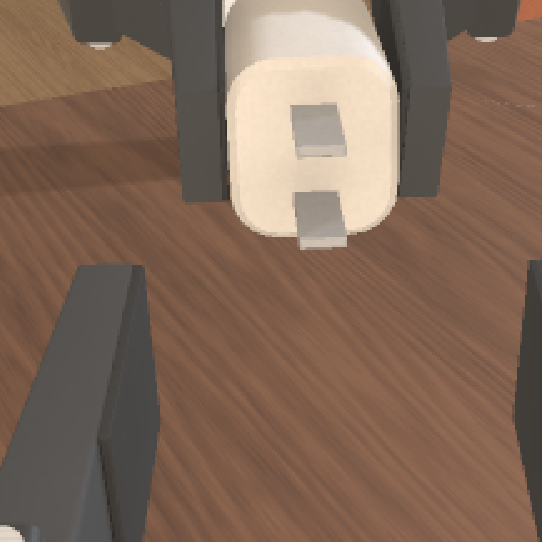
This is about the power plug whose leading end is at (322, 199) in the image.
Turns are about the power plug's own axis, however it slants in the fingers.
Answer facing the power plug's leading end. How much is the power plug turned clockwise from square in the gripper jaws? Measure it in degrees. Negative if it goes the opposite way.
-1

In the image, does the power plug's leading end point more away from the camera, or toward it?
toward
